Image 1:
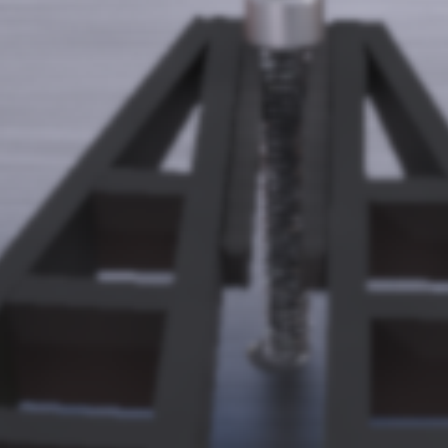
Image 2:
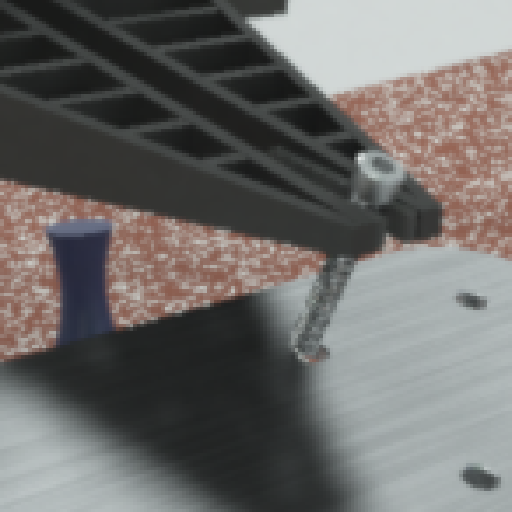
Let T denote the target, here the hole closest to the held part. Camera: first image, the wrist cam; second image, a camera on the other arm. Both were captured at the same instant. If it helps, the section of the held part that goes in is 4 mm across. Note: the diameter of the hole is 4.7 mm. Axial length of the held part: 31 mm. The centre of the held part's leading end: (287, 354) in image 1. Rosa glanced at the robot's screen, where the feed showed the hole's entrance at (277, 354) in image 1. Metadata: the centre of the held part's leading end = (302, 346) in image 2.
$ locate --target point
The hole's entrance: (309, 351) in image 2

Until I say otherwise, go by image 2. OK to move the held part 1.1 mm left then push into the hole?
Not yet. That move goes the wrong way. Swing the held part's back end 9.4° left and 7.9° to the far side, pivoting on its leading end. Move the held part 1.1 mm right. Then guide it straight in.
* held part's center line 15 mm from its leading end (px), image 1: (286, 183)
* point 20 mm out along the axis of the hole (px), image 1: (277, 146)
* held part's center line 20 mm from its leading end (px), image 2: (353, 231)
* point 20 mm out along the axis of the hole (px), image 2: (338, 218)
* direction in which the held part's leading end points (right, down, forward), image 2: [-0.33, 0.78, 0.54]
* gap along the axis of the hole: 0.5 mm
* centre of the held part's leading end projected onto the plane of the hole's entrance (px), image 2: (301, 349)
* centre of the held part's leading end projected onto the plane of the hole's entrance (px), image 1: (287, 359)

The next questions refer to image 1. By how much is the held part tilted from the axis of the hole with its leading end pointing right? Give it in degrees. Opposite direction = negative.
+0.6

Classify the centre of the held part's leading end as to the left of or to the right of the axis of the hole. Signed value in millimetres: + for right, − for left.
+0.8
